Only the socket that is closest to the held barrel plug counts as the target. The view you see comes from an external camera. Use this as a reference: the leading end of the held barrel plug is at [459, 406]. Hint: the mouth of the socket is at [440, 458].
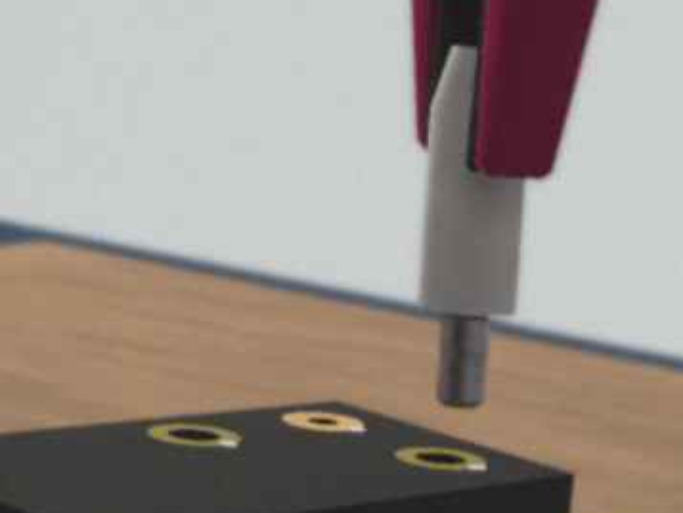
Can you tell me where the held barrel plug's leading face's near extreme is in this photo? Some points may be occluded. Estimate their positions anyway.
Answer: [459, 408]
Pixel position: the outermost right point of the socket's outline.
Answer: [466, 461]
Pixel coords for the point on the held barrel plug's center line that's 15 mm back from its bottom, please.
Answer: [469, 275]
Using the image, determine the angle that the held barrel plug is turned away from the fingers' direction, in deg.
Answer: 4°
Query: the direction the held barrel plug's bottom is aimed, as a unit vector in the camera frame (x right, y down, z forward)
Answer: [-0.09, 0.99, 0.14]
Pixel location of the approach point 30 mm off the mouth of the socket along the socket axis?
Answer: [467, 202]
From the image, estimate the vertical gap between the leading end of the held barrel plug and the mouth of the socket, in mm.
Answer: 7.3 mm
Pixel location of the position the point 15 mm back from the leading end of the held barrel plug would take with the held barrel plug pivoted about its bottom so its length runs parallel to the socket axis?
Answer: [473, 276]
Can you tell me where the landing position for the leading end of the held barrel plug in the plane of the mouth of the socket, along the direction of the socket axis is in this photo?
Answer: [453, 468]
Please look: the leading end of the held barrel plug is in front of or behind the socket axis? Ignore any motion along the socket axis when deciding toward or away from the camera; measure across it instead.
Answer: In front
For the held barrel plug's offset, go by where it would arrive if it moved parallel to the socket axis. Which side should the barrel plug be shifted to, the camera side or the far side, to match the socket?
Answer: The far side, 4.2 mm.
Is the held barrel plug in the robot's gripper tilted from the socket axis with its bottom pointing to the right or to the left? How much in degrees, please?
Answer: Right, 2°
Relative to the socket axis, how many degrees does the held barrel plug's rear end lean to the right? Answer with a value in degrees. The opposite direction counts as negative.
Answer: -2
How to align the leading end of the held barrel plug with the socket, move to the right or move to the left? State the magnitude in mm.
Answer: Left, 1.5 mm
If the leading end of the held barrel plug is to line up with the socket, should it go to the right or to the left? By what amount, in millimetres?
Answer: Left, 1.5 mm
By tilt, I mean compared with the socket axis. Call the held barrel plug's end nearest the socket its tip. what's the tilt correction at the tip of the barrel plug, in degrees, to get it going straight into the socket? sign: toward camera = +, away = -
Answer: -4°
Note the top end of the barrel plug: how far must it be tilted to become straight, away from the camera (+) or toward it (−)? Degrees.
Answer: -4°
